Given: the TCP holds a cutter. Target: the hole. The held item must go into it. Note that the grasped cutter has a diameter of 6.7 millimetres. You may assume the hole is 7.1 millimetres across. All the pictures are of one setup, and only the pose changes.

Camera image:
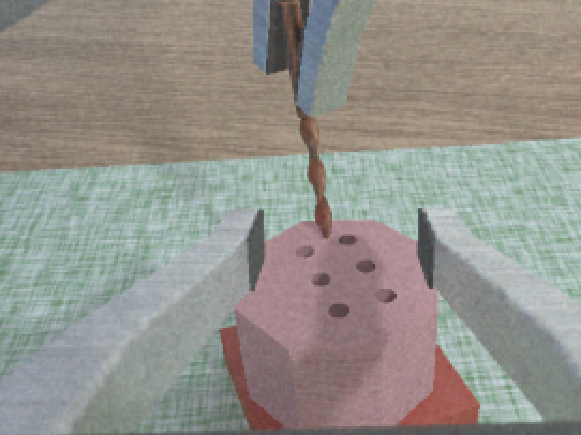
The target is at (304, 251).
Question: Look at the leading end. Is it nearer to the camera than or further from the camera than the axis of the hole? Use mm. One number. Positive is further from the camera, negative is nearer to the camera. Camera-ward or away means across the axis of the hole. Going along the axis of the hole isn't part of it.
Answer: 7.9
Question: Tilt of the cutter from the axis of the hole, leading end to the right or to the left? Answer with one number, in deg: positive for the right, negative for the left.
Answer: 5
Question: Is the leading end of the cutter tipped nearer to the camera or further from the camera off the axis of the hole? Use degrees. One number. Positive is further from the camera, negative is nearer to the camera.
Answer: -6

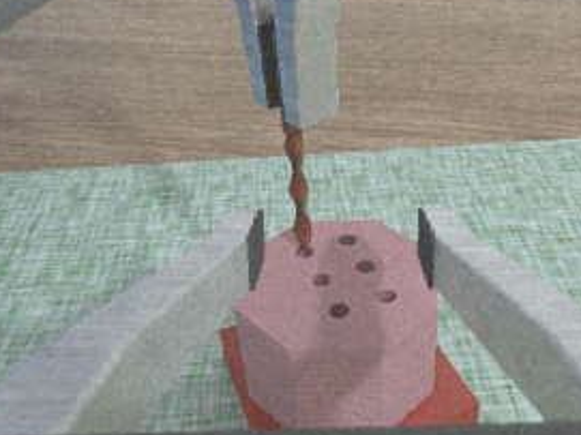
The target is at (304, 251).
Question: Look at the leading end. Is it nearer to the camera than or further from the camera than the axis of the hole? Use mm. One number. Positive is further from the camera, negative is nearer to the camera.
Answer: 0.0
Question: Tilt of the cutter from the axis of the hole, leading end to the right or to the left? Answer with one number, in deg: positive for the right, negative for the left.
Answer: 0
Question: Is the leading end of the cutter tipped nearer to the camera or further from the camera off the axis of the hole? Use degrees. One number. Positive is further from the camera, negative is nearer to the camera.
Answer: 0

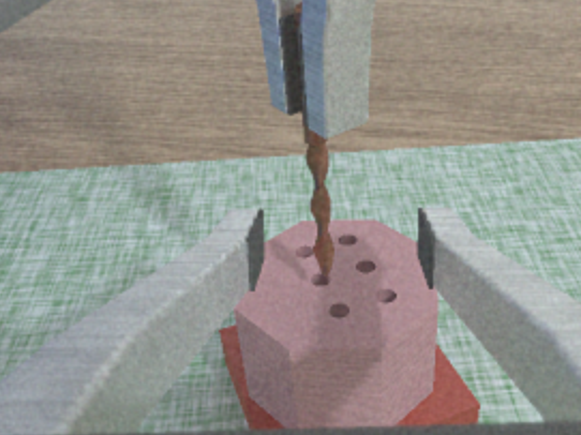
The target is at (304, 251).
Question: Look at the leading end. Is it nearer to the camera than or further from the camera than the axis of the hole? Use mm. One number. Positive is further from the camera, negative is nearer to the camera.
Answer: -26.5
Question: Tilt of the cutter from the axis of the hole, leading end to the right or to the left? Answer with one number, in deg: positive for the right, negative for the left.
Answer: 0
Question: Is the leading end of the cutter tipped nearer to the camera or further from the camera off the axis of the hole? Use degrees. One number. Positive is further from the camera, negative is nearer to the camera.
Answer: 0

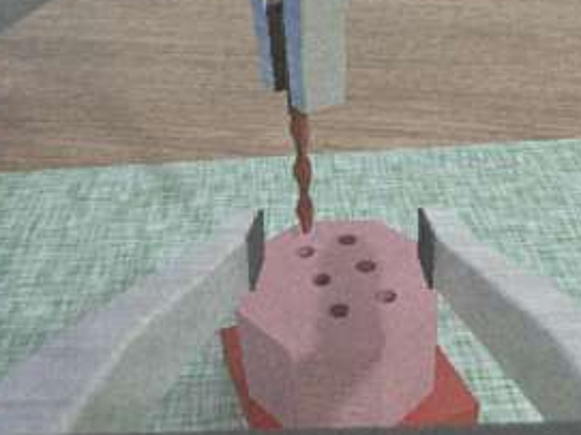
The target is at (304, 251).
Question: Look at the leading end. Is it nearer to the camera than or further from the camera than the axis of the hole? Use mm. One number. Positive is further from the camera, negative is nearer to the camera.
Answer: 5.0
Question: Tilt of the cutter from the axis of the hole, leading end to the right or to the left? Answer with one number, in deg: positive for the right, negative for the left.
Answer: -1
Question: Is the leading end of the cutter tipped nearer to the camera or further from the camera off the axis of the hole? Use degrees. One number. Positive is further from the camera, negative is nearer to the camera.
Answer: 3

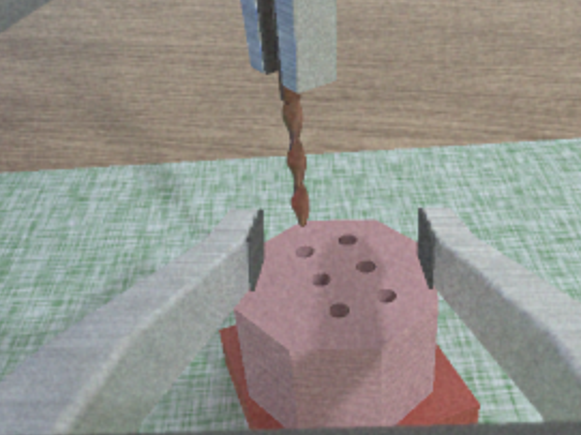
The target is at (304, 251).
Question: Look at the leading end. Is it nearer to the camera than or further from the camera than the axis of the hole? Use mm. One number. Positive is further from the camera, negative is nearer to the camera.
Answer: 0.0
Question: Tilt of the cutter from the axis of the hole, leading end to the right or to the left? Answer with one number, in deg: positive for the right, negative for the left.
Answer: 0
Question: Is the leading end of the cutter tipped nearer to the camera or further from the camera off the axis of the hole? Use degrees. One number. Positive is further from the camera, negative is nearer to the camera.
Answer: 0

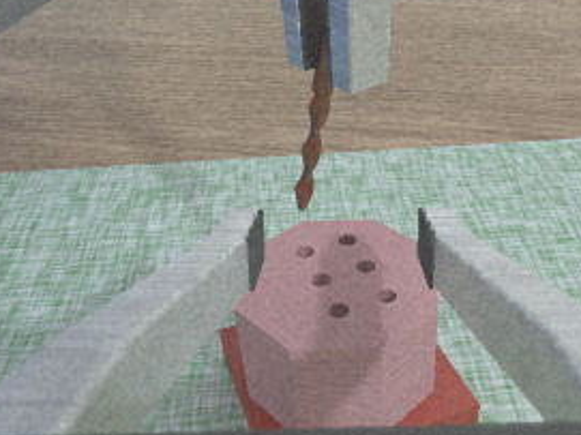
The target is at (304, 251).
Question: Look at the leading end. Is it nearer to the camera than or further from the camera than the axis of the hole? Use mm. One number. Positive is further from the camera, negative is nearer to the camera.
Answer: 3.8
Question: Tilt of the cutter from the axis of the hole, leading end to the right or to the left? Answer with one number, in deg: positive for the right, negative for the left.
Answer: -12
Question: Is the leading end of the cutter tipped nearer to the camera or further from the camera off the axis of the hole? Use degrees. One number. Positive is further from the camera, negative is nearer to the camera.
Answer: 8

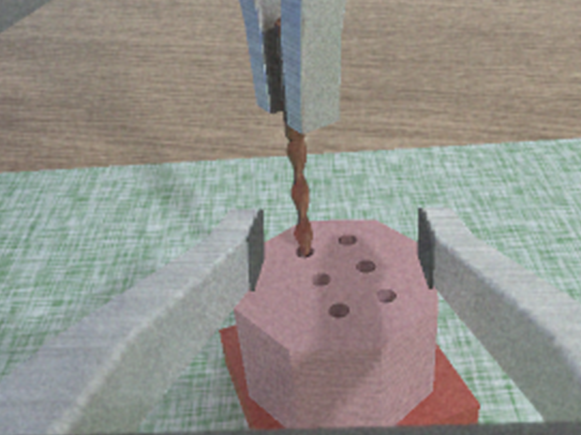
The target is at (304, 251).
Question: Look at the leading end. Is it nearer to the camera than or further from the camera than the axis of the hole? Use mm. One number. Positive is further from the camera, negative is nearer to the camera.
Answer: 0.0
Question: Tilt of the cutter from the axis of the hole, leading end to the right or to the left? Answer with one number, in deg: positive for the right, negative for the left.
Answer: 0
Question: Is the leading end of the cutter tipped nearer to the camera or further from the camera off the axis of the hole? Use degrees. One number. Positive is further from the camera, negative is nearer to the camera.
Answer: 0

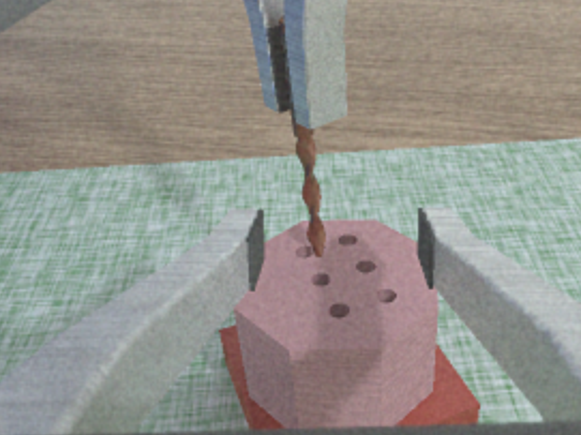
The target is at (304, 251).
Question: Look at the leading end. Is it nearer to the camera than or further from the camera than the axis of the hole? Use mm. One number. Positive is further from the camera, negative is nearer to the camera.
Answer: -1.4
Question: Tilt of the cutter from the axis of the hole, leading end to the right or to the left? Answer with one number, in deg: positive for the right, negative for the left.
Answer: 2
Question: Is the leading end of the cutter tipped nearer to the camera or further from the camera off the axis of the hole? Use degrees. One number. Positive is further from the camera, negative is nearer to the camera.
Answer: -3
